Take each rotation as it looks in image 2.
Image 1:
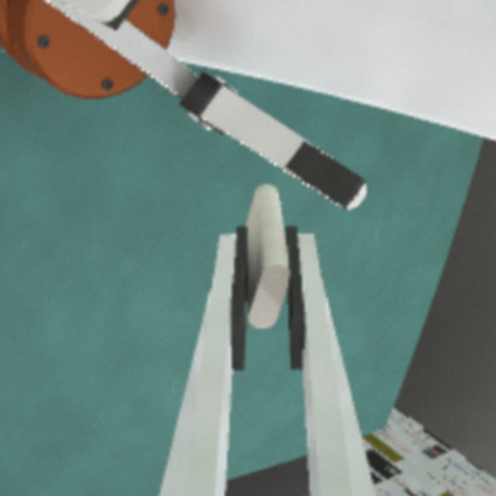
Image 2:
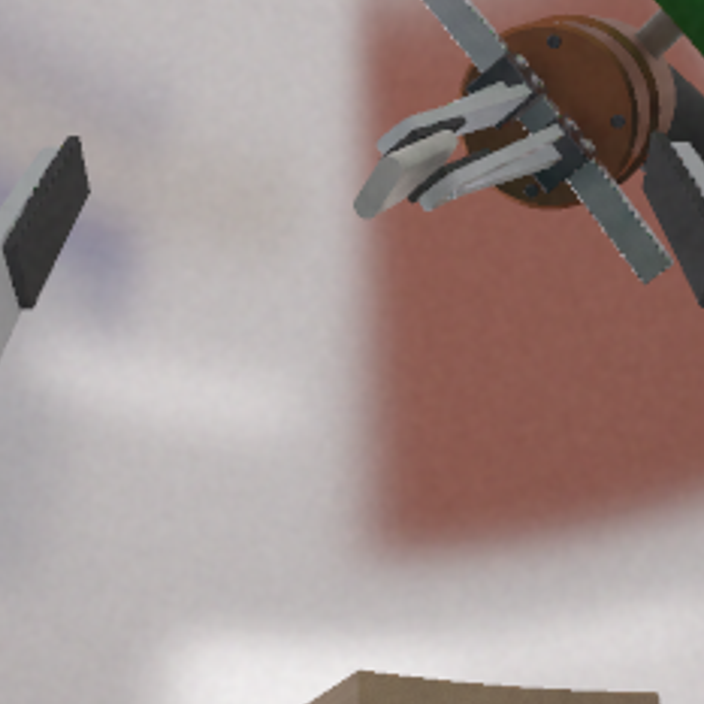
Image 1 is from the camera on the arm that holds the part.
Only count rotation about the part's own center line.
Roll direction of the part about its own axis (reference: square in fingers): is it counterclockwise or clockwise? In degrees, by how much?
counterclockwise, 16°

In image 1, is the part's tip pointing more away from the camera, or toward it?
away
